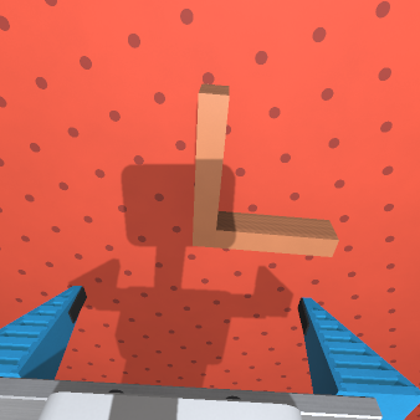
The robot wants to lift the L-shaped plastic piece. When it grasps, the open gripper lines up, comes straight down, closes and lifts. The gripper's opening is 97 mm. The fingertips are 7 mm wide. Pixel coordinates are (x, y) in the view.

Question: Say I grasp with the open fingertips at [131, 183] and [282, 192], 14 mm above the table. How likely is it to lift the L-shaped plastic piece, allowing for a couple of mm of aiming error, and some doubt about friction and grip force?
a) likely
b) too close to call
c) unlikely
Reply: a
